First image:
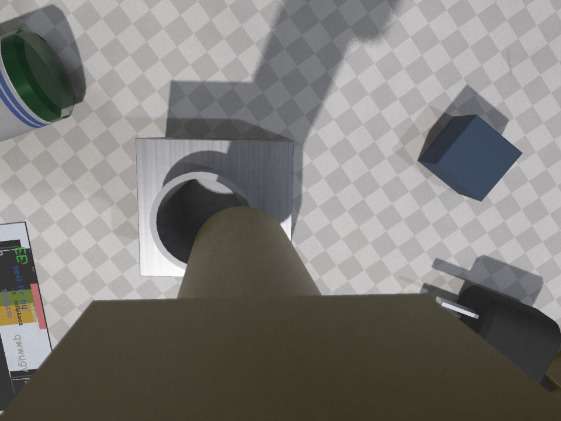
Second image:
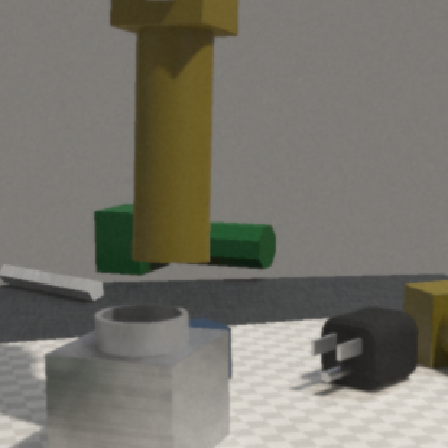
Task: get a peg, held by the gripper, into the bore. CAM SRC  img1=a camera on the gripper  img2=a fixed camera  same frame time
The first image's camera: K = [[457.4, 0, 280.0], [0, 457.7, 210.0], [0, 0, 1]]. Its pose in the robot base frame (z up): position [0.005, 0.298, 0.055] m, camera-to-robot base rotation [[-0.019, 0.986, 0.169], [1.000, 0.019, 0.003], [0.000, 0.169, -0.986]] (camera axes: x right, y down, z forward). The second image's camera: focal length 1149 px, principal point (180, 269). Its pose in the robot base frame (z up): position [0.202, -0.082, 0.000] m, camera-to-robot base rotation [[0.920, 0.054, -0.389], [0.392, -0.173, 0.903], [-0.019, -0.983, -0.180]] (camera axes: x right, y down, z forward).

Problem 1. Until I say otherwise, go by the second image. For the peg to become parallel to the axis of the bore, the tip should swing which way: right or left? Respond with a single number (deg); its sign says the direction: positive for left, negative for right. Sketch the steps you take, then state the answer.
Tip at (170, 260)
50 mm back along its center line: (173, 119)
If it were straight, that would be at (167, 119)
The difference has a component of 6.0 px right
At about 2.84 px/mm, that's 6.0 / 2.84 = 2.1 mm
Its back end leans asin(2.1 / 50) = 2° that way, so its tip points left
So: -2
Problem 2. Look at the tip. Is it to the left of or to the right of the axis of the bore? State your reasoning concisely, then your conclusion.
Tip at (170, 260), bore at (141, 313)
Gap along the axis ≈ 17.0 mm
Pushed straight in, it lands at (171, 306)
Its miss has a component of 30.2 px right
Scale that way ≈ 2.82 px/mm
Offset = 30.2 / 2.82 = 10.7 mm
So: Right
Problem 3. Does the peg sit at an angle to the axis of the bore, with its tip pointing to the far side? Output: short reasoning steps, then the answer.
If it were straight, the peg would be seen about 80° from end-on
It's seen about 86° from end-on
Its back end leans 86 - 80 = 6° to the far side, so its tip points to the near side
So: No
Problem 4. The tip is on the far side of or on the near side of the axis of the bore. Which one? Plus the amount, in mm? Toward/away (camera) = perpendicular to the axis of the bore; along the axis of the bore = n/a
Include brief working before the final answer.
The second image: tip at (170, 260), bore at (141, 313)
The first image: tip at (241, 254), bore at (201, 223)
Let g be the gap along the axis, d the offset away from the second image's camera, and s the offset to the right in the second image
s ≈ 10.7 mm
In the second image it looks 18.9 mm out along the axis: 0.98 g + 0.22 d = 18.9
In the first image it looks -0.7 mm out along the axis: 0.26 g - 0.87 d + 0.41 s = -0.7
Solving: g = 16.8 mm, d = 10.9 mm
So: 10.9 mm to the far side
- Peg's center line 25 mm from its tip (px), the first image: (245, 282)
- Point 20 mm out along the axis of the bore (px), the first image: (188, 237)
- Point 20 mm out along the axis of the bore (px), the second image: (140, 257)
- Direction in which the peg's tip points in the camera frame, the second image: [-0.02, 1.00, 0.07]
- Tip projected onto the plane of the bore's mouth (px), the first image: (246, 240)
